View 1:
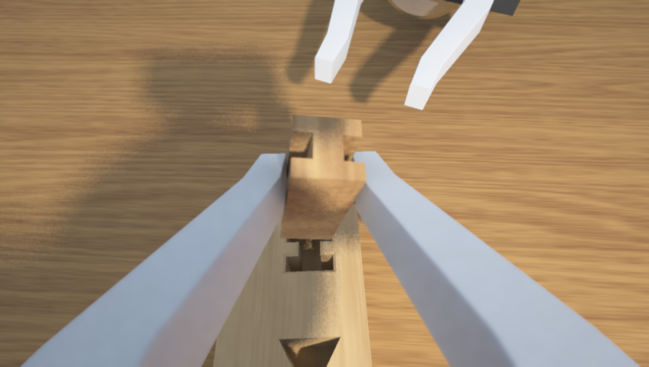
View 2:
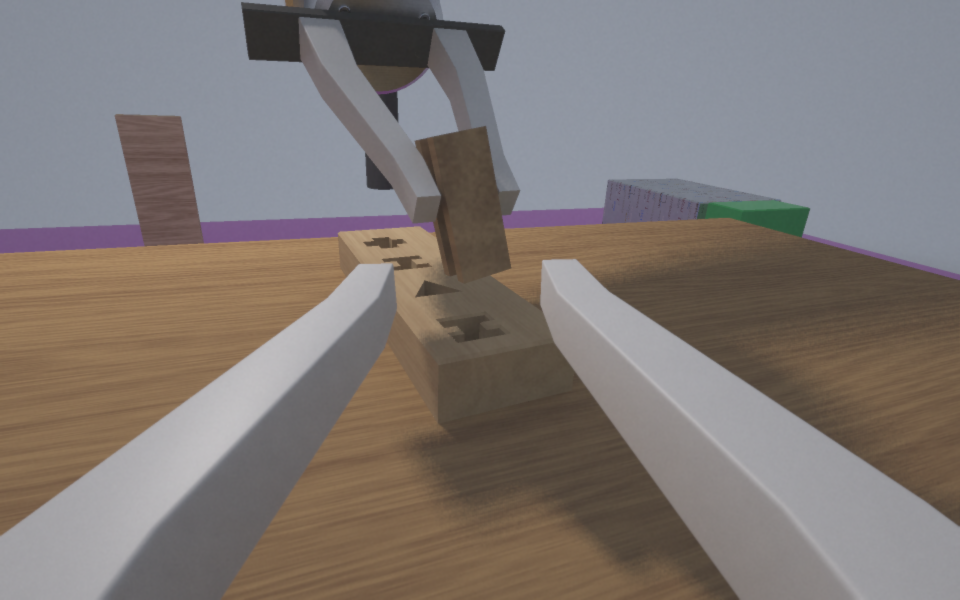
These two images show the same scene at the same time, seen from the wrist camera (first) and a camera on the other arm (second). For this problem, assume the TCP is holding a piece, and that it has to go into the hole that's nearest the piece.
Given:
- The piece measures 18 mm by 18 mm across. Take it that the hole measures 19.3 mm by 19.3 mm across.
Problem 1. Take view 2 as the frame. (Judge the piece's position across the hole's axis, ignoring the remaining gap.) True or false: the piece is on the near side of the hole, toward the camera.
True

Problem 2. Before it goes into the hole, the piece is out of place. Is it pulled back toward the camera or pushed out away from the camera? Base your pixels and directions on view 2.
Pulled back

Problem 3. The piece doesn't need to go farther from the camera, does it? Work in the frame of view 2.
Yes, it does.

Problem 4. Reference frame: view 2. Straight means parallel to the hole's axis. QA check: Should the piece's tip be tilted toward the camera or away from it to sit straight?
The tip should be tilted 2.4° away from the camera.

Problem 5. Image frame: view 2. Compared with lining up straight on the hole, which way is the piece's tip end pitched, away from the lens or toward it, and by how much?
Toward the lens, 2.4°

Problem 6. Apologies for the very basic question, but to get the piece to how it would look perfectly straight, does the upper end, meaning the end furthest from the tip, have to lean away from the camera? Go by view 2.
No

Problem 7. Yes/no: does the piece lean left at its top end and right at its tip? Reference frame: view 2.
yes

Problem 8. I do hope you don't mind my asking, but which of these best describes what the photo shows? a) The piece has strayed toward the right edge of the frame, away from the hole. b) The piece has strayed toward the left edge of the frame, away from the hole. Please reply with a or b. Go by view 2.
a
